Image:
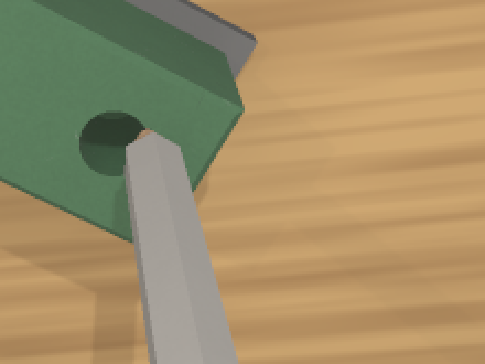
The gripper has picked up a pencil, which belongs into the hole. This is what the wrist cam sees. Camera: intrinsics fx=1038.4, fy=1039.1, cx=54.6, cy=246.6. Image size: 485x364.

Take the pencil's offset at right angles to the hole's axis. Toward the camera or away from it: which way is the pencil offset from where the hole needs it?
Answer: Toward

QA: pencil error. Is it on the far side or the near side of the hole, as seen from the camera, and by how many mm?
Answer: Near side, 4 mm

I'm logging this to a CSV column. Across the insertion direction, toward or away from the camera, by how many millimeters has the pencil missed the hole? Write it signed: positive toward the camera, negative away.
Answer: 4

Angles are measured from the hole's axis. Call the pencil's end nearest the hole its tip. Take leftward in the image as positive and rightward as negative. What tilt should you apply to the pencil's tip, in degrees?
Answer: -2°

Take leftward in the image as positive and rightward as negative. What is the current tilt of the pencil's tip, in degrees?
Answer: 2°

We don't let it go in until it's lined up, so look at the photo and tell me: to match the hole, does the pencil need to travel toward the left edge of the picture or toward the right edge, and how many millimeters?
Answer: Toward the left edge, 5 mm

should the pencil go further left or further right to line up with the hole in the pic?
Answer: further left

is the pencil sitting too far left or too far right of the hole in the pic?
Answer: too far right
